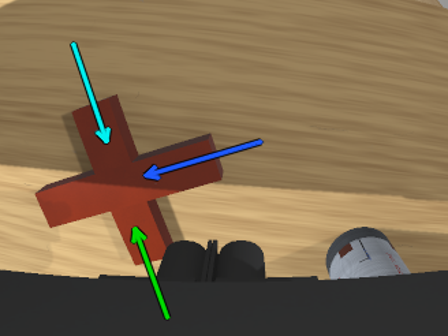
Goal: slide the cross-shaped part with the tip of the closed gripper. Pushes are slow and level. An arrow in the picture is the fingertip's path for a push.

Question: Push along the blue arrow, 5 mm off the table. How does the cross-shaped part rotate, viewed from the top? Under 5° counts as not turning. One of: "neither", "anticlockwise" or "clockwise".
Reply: neither
